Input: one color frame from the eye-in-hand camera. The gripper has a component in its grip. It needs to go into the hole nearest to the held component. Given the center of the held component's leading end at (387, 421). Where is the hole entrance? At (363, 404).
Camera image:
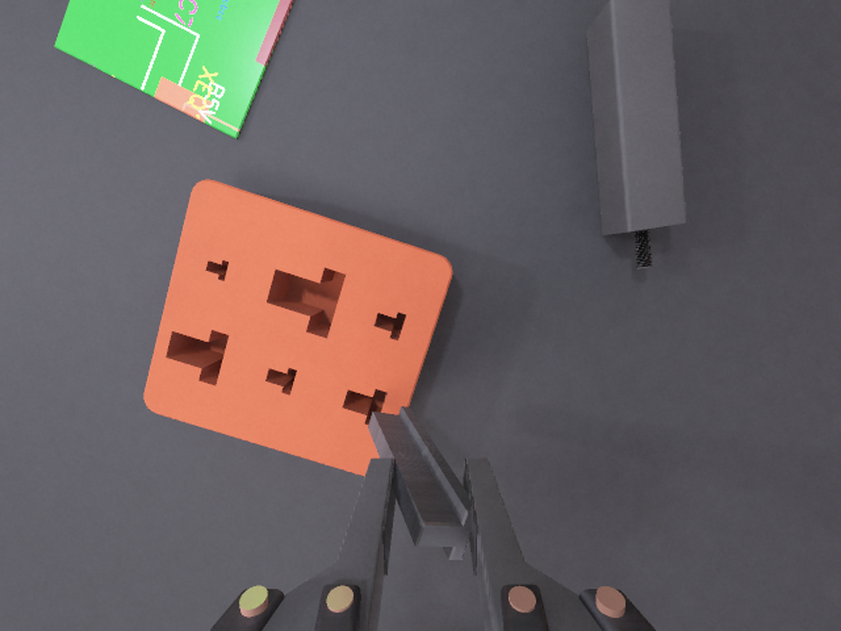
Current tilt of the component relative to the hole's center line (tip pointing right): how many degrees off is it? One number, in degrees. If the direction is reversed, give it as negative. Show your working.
Tip at (387, 421)
50 mm back along its center line: (433, 512)
If it were straight, that would be at (370, 502)
The difference has a component of 64.9 px right
At about 3.93 px/mm, that's 64.9 / 3.93 = 16.5 mm
Its back end leans asin(16.5 / 50) = 19° that way, so its tip points left
Final answer: -19

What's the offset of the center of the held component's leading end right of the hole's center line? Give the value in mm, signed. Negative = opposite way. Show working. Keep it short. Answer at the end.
Tip at (387, 421), hole at (363, 404)
Gap along the axis ≈ 8.2 mm
Pushed straight in, it lands at (389, 412)
Its miss has a component of 27.1 px right
Scale that way ≈ 2.53 px/mm
Offset = 27.1 / 2.53 = 10.7 mm
Final answer: +10.7

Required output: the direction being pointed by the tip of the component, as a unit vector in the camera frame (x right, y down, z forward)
[-0.32, -0.22, 0.92]

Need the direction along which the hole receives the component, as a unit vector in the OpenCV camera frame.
[0.00, -0.14, 0.99]

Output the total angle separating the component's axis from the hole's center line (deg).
19
